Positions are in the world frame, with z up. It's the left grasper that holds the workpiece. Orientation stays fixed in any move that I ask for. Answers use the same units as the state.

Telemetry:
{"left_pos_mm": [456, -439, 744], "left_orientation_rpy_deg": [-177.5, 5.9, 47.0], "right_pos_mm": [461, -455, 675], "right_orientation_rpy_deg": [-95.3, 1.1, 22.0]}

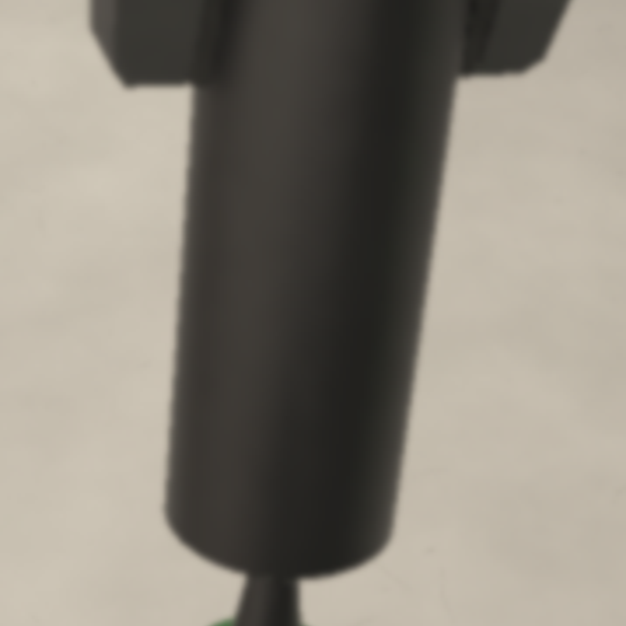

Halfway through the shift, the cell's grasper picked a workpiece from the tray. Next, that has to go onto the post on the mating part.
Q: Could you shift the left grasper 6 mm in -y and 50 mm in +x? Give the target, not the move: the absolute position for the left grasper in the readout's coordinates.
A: [506, -445, 744]
